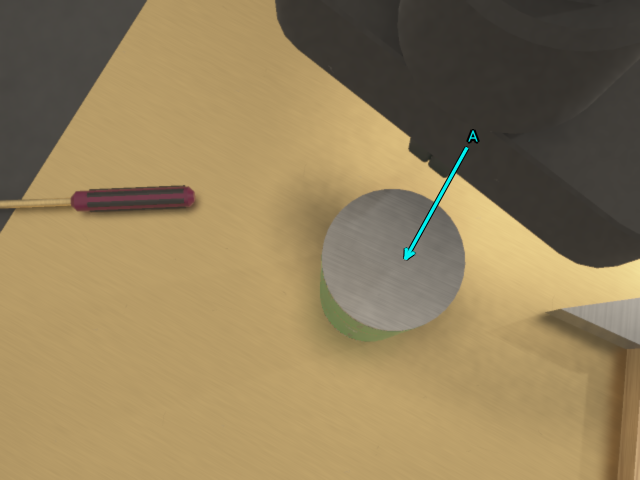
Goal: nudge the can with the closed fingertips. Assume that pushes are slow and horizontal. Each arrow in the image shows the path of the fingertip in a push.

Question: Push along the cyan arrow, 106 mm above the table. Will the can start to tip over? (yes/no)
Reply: yes
